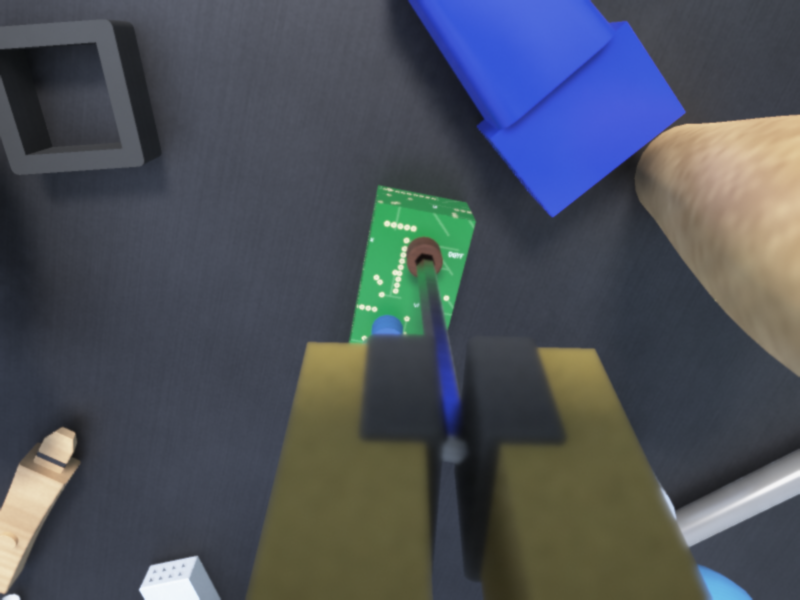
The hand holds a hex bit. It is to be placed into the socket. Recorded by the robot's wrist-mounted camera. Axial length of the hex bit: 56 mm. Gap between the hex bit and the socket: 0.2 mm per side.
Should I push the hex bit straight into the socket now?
Yes. It's lined up and straight, so push it straight in.
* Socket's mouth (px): (424, 262)
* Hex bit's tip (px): (425, 267)
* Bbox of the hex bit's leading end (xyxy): [416, 259, 435, 276]
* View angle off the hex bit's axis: 20.5°
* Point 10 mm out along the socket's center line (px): (428, 281)
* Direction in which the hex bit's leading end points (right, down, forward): [-0.01, -0.40, 0.92]
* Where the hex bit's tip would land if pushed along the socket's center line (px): (425, 262)
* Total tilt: 0.3°
